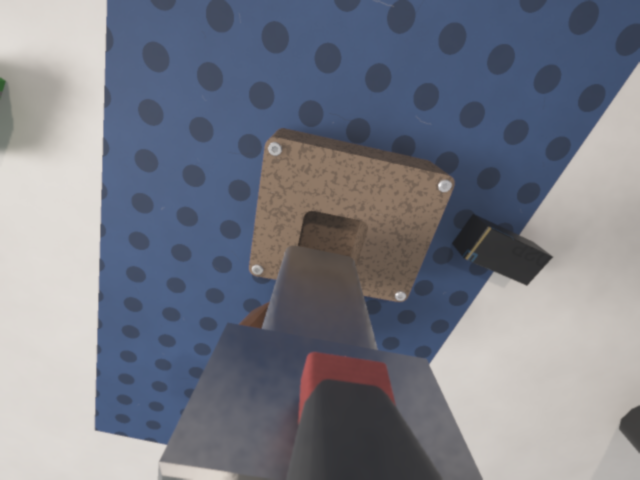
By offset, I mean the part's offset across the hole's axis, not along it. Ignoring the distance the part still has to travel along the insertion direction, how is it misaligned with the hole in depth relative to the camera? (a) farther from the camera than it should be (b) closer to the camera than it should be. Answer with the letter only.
a

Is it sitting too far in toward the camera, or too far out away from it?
Too far out away from it

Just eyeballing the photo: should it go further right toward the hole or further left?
It should go further right.

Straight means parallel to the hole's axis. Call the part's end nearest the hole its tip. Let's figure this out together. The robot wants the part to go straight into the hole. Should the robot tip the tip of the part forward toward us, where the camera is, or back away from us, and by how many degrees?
Forward toward us, 8 degrees.
